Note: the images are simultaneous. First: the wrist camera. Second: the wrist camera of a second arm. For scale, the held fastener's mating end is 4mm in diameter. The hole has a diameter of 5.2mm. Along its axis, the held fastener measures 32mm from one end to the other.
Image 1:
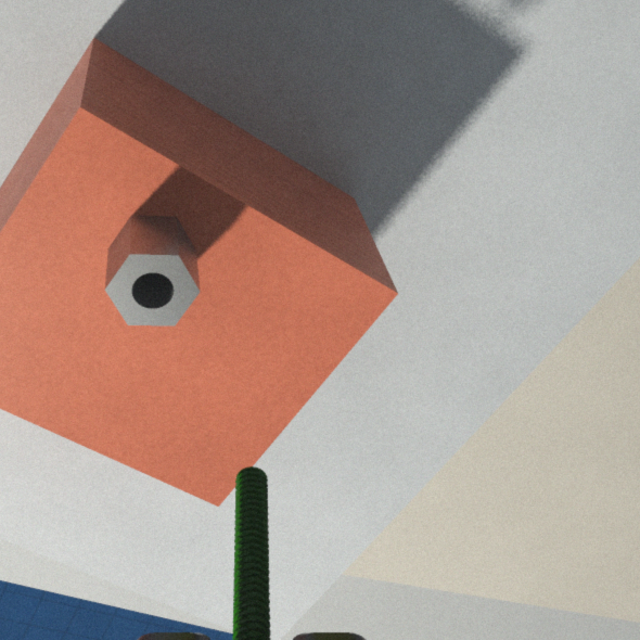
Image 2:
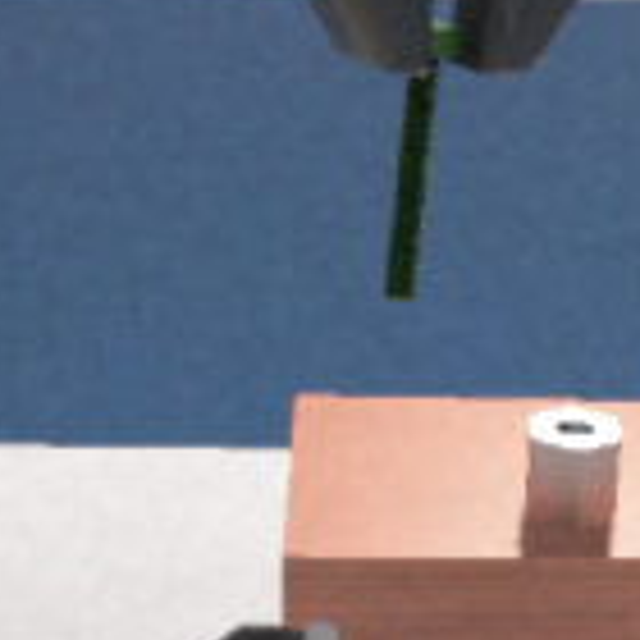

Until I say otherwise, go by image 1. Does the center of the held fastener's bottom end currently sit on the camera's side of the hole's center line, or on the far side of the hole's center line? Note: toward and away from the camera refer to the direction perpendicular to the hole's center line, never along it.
far side
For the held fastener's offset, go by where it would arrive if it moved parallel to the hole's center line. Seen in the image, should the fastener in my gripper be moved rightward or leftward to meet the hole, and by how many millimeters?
Leftward, 10.3 mm
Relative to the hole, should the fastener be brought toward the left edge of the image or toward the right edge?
It should be brought toward the left edge.
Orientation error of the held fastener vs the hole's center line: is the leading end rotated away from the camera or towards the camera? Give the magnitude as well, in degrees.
0 degrees
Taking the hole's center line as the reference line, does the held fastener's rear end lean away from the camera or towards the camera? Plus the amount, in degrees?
0 degrees
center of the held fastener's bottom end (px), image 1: (251, 477)
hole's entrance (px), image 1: (152, 290)
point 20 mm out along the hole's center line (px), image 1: (153, 388)
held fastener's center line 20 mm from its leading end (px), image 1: (251, 610)
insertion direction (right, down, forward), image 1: [-0.10, -0.45, 0.89]
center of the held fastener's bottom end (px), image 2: (398, 296)
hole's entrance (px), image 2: (575, 428)
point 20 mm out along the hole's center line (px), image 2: (586, 267)
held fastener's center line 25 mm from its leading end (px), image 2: (421, 87)
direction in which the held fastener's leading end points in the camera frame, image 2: [-0.16, 0.93, 0.32]
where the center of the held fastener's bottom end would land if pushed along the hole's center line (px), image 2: (396, 391)
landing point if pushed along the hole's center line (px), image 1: (242, 415)
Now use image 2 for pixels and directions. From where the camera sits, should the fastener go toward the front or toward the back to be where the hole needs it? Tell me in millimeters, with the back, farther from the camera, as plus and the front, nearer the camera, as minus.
-8.8 mm
